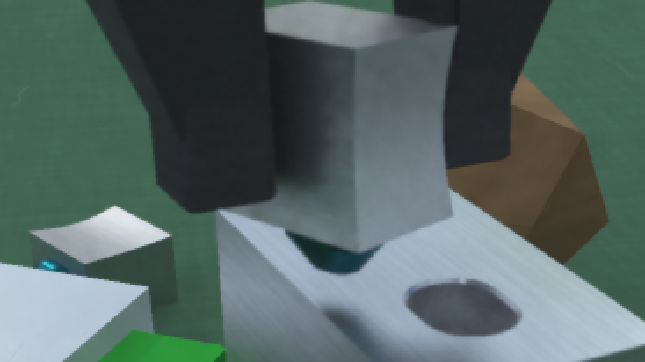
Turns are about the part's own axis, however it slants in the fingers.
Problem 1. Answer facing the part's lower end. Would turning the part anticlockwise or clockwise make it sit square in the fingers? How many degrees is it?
22° anticlockwise
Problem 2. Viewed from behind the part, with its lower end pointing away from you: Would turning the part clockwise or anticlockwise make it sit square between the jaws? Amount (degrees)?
22° clockwise
